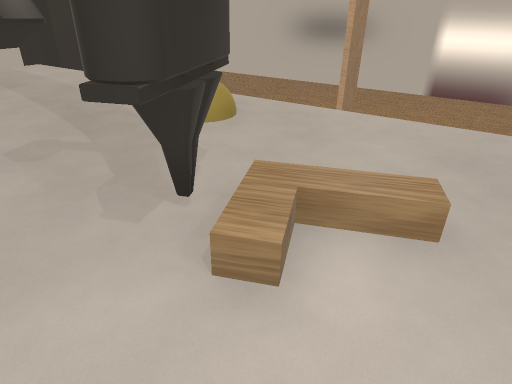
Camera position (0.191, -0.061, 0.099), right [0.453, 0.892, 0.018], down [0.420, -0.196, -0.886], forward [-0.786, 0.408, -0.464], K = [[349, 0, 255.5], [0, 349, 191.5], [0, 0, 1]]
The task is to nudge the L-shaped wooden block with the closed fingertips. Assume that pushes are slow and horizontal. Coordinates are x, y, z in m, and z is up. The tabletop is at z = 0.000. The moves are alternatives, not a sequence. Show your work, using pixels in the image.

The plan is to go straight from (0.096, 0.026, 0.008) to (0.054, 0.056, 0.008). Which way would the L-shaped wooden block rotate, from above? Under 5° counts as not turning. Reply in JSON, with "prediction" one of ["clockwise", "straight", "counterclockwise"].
Center of mass: (314, 206)
Path: (332, 247) to (327, 192)
Looking along the push, its line passes 0.008 m right of the center of mass.
Pushing on the right turns it counterclockwise.
Answer: {"prediction": "counterclockwise"}

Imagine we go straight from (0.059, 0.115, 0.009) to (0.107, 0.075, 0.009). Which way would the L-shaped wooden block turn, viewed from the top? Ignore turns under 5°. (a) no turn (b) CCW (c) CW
Center of mass: (314, 206)
Path: (409, 176) to (429, 231)
Looking along the push, its line passes 0.054 m left of the center of mass.
Pushing on the left turns it clockwise.
Answer: c
